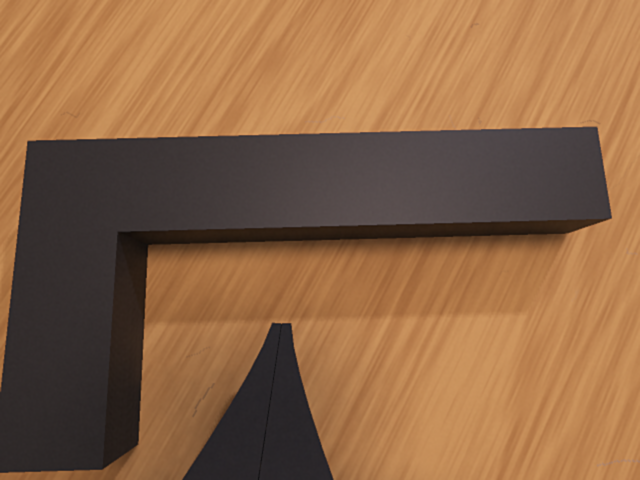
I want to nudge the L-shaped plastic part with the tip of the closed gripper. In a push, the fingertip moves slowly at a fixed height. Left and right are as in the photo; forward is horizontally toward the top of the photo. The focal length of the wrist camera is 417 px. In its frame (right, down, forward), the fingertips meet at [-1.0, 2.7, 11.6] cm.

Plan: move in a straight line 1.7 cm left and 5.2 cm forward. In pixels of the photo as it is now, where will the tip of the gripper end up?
[228, 161]

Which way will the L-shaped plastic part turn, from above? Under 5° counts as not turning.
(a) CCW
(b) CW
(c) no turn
c
